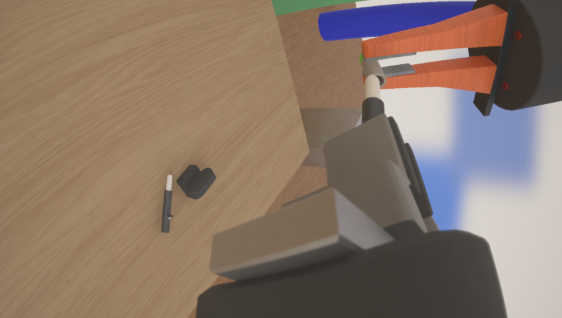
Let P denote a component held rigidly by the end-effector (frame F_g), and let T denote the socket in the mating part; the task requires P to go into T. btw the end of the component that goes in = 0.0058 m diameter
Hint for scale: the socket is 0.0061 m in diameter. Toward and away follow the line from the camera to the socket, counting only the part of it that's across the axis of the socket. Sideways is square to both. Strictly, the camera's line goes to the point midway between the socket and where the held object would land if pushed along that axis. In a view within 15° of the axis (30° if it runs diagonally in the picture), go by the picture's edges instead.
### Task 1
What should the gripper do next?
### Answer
Swing the component's back end 12° to the right, pivoting on its leading end. Shift the component 1.6 mm to the right and 11.7 mm away from the viewer. Then slide it straight in.
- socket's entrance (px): (377, 81)
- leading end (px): (372, 77)
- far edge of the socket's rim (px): (379, 86)
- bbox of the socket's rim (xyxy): [371, 76, 383, 87]
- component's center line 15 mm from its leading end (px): (373, 102)
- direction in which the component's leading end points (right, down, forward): [0.20, -0.81, 0.55]
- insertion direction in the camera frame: [0.03, -0.75, 0.66]
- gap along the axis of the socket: 12.2 mm
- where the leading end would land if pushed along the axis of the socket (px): (366, 63)
